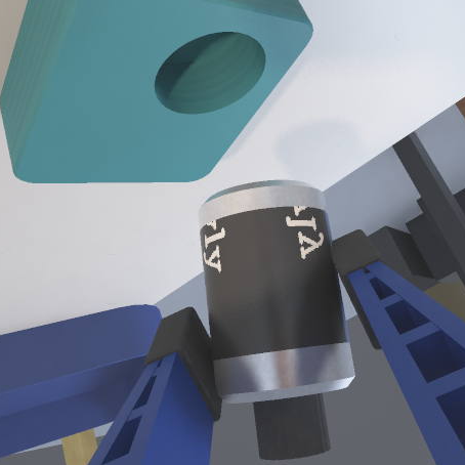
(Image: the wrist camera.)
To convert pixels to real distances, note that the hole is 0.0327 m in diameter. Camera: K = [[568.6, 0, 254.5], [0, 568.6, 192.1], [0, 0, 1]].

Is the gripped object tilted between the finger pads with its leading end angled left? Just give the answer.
No
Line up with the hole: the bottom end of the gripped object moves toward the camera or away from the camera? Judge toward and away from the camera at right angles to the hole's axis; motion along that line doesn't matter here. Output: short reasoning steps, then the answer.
Leading end at [260, 198], hole at [211, 76]
Gap along the axis ≈ 41.5 mm
Pushed straight in, it lands at [207, 72]
Its miss has a component of 4.6 px toward the camera
Scale that way ≈ 2.29 px/mm
Offset = 4.6 / 2.29 = 2.0 mm
=> Away
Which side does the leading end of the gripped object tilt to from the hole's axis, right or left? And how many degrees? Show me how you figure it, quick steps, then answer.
Leading end at [260, 198]
50 mm back along its center line: [290, 415]
If it were straight, that would be at [346, 400]
The difference has a component of 59.2 px left
At about 4.7 px/mm, that's 59.2 / 4.7 = 12.6 mm
Its tail end leans asin(12.6 / 50) = 15° that way, so its leading end points right
=> Right, 15°
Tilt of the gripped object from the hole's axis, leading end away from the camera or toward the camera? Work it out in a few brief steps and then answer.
If it were straight, the gripped object would be seen about 65° from end-on
It's seen about 74° from end-on
Its tail end leans 74 - 65 = 9° away from the camera, so its leading end points toward the camera
=> Toward
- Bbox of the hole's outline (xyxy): [154, 31, 265, 114]
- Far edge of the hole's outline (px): [224, 107]
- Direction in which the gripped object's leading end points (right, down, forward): [-0.13, -0.95, 0.29]
